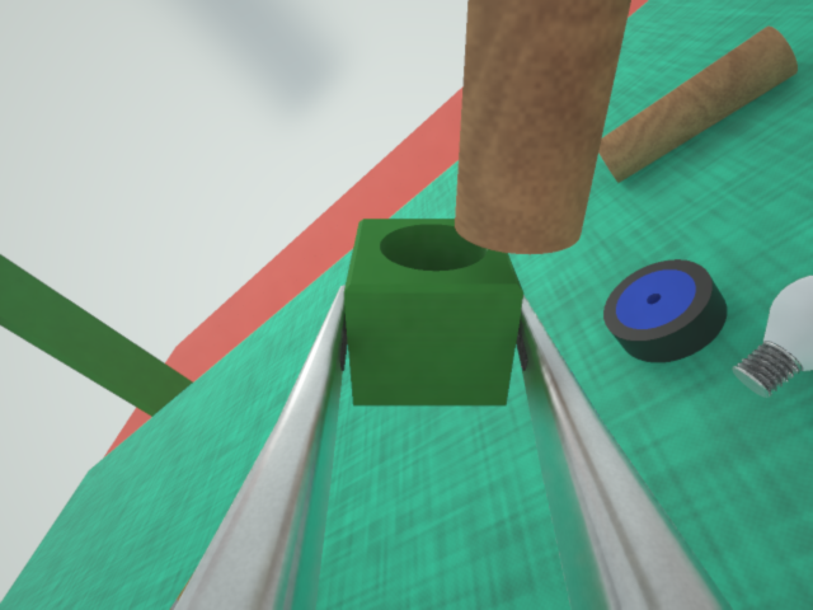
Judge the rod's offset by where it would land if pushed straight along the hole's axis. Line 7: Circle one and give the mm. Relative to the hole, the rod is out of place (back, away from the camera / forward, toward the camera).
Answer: Forward, toward the camera, 14.7 mm
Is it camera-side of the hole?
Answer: Yes.
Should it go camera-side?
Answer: No.
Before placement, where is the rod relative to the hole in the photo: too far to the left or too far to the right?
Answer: It's too far to the right.
